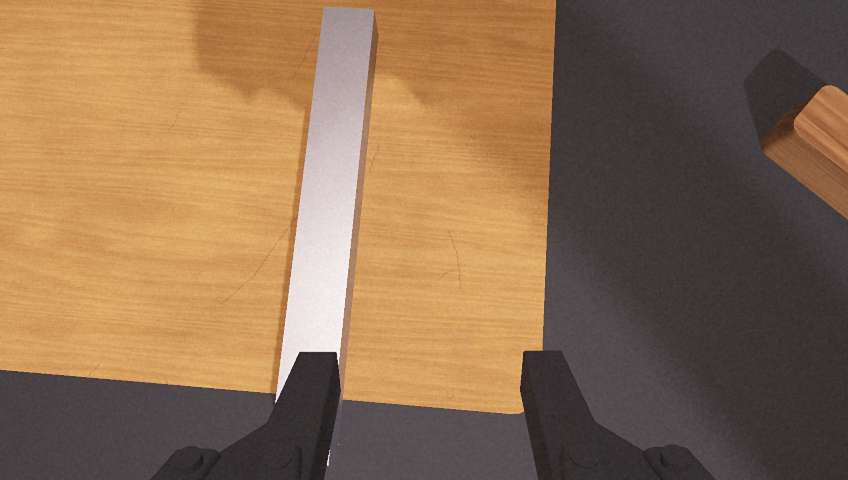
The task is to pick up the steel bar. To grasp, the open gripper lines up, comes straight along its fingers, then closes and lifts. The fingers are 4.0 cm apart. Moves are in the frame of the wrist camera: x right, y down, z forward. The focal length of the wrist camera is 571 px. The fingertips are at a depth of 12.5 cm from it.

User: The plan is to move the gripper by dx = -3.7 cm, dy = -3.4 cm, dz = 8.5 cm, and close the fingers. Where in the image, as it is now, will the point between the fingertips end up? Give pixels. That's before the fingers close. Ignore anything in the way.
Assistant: (327, 227)

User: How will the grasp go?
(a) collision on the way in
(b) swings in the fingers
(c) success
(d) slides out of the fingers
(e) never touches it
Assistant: c

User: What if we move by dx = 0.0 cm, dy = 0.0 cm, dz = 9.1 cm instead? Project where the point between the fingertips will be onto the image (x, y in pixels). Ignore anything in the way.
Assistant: (427, 317)

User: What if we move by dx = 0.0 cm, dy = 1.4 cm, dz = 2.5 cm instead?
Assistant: (429, 404)

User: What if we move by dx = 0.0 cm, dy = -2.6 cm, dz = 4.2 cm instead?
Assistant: (428, 251)

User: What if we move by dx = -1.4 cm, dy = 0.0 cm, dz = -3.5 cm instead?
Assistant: (345, 424)
